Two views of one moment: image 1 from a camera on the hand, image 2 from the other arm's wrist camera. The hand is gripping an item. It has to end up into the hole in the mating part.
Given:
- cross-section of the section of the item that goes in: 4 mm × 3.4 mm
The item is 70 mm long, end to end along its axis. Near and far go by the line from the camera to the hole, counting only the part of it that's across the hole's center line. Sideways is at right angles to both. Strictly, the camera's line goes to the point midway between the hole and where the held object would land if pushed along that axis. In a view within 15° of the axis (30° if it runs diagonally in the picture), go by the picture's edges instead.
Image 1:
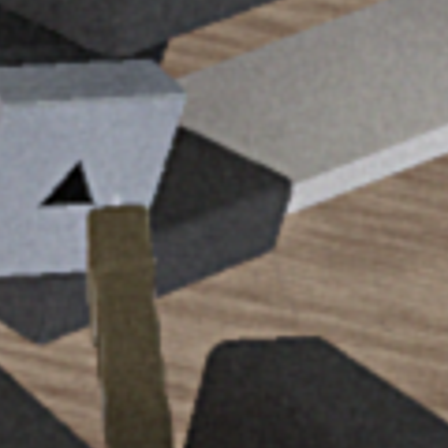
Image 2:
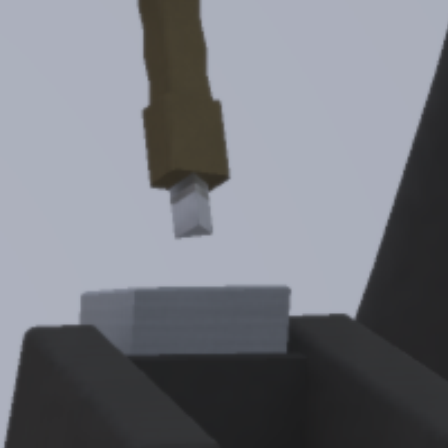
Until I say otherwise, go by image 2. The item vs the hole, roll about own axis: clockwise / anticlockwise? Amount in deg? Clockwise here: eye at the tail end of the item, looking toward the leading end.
Anticlockwise, 15.4°
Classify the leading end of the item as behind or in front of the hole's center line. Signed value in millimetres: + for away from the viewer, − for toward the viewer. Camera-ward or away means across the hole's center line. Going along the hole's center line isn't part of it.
-0.2
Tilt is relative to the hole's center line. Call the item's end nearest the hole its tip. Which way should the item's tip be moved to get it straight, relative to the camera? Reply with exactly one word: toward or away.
away
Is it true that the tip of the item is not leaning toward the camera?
No
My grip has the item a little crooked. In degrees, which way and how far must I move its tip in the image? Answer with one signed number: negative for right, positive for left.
8.3°
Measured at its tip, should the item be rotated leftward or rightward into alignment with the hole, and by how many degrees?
Leftward, 8.3°
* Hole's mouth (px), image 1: (70, 190)
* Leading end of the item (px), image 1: (113, 213)
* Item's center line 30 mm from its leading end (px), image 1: (133, 400)
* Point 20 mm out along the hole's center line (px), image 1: (178, 308)
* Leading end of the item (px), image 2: (195, 232)
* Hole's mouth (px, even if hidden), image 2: (180, 288)
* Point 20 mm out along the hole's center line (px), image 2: (191, 105)
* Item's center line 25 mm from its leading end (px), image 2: (172, 34)
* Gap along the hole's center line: 6.2 mm
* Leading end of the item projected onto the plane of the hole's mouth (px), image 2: (192, 288)
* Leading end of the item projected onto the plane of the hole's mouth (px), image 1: (81, 179)
